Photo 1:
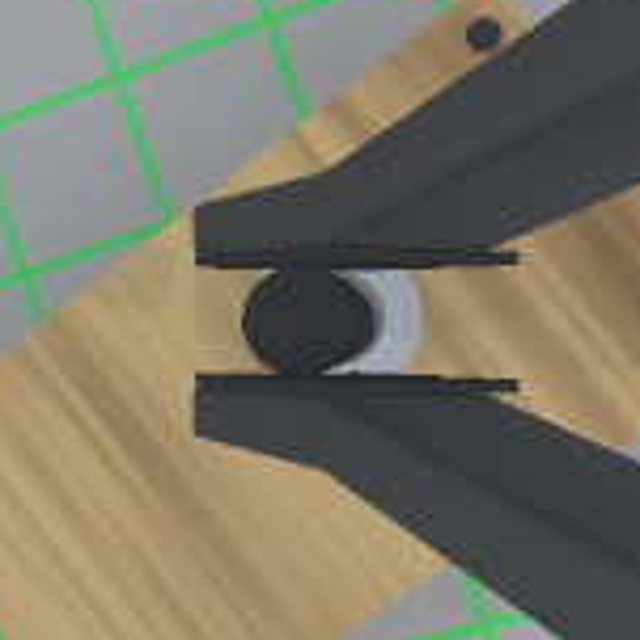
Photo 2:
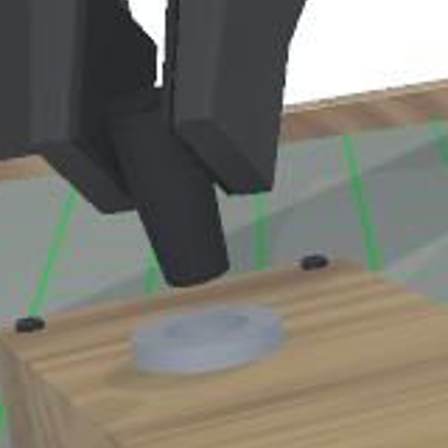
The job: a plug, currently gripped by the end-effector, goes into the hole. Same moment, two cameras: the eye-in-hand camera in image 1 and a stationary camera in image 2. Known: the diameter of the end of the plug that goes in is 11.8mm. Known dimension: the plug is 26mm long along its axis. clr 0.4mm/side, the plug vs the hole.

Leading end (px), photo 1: (337, 321)
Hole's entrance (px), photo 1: (334, 317)
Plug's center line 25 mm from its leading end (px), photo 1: (299, 321)
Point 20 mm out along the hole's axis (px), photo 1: (333, 328)
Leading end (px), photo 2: (197, 273)
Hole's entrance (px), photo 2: (205, 326)
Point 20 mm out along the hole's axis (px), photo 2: (183, 190)
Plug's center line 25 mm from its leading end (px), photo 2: (149, 109)
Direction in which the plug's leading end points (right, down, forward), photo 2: [0.21, 0.87, 0.44]
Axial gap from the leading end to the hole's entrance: 7.8 mm
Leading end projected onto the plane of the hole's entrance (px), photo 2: (206, 325)
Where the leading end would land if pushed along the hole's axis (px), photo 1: (338, 317)

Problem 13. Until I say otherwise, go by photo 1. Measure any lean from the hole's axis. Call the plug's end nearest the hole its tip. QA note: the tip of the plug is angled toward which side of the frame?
Right

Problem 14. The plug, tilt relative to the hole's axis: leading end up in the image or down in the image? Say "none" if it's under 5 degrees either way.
none

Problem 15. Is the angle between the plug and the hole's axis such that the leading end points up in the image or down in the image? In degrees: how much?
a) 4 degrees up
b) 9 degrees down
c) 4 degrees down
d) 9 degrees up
c

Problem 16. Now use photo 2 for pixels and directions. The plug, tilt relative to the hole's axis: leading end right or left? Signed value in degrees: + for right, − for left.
7
